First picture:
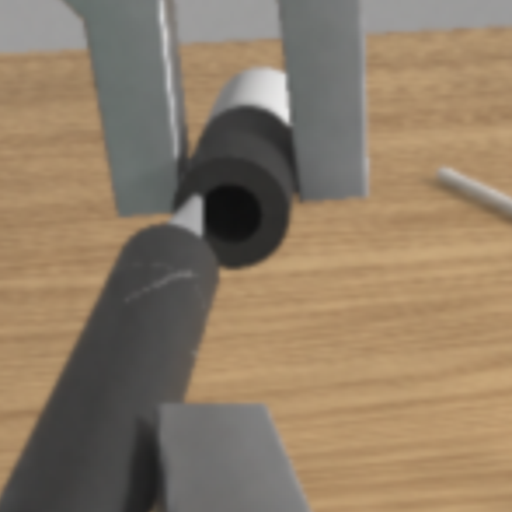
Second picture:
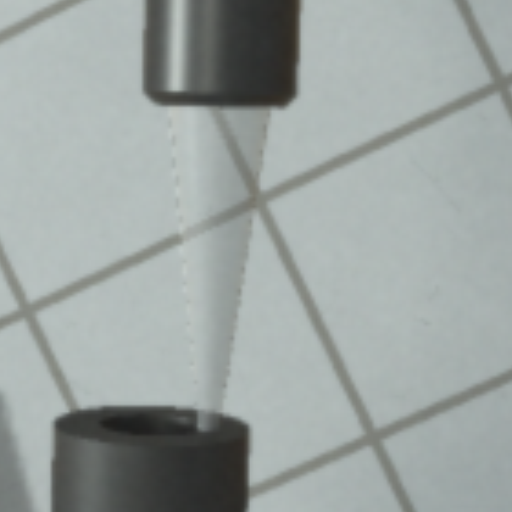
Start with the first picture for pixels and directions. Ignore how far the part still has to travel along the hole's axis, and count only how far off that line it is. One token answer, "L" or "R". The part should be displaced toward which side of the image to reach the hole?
R
